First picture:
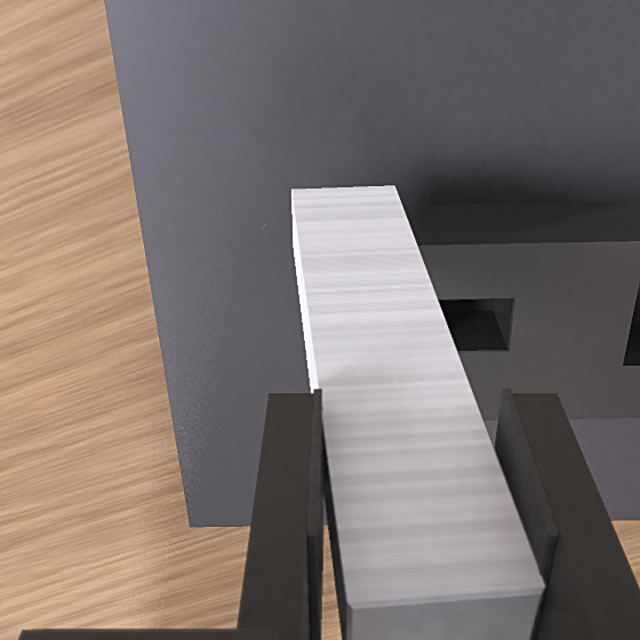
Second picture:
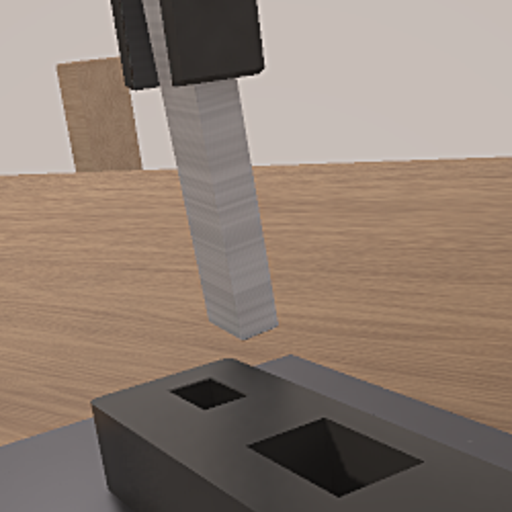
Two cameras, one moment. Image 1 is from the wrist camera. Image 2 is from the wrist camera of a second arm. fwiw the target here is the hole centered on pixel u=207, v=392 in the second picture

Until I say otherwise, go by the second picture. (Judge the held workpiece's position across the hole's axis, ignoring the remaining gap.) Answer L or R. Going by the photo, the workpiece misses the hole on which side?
R
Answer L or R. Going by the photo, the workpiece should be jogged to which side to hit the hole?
L
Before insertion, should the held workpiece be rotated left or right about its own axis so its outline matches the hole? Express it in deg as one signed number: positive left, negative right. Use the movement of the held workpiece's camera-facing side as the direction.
-1
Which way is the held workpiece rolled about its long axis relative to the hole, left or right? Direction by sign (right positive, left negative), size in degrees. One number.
-1
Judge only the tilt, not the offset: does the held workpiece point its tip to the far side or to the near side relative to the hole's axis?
Far side
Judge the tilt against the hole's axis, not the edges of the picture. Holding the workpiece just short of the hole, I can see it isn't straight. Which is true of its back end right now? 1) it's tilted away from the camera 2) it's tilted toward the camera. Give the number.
2
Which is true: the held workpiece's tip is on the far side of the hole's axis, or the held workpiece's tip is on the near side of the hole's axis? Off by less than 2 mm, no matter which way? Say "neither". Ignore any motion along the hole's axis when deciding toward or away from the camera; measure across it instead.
Far side
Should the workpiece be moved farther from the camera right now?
No
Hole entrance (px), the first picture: (465, 326)
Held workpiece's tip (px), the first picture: (342, 216)
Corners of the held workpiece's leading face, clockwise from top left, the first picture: (291, 188), (394, 184), (391, 242), (293, 247)
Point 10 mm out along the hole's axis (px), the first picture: (473, 354)
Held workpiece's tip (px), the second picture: (243, 325)
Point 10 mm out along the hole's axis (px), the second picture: (200, 344)
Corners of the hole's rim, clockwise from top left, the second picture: (168, 390), (210, 377), (248, 395), (205, 409)
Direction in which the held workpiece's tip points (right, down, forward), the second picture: [0.16, 0.87, 0.46]
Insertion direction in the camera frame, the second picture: [0.13, 0.93, 0.33]
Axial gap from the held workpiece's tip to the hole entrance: 4.8 mm
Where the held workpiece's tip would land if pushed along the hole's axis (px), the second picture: (246, 345)
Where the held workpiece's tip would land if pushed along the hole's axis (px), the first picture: (342, 206)
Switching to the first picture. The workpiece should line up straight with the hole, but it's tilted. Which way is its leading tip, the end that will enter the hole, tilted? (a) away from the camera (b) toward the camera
b
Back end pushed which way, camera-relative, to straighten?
Toward the camera.
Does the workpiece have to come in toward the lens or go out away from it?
out
